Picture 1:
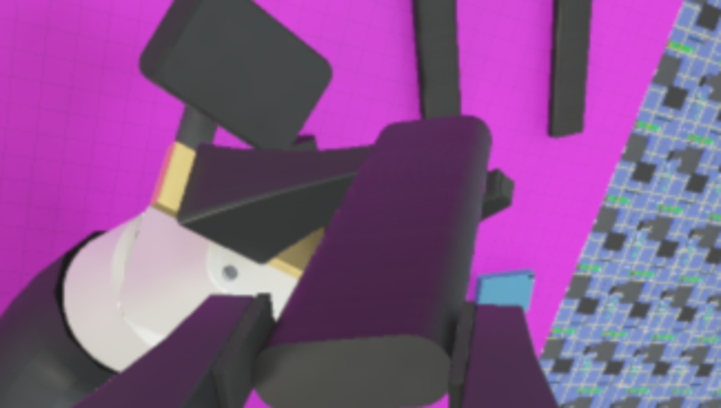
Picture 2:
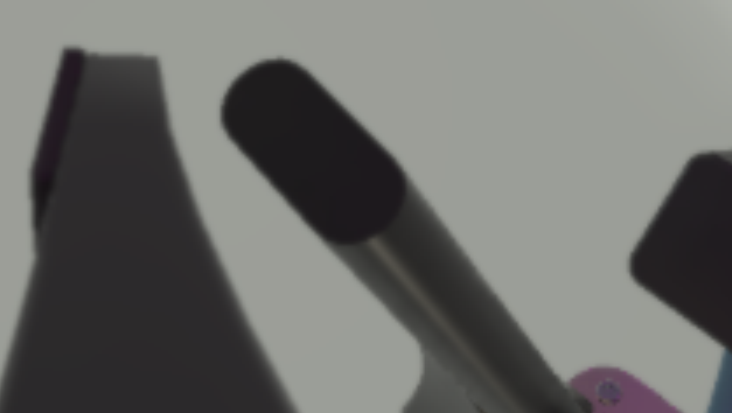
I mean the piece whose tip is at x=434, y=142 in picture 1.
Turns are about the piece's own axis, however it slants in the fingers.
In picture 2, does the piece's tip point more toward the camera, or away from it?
toward

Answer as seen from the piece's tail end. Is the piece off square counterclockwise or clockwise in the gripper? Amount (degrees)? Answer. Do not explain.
7 deg counterclockwise

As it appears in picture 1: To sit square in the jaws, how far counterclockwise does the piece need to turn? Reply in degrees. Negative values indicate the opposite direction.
-7

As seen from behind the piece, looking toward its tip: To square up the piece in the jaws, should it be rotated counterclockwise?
no
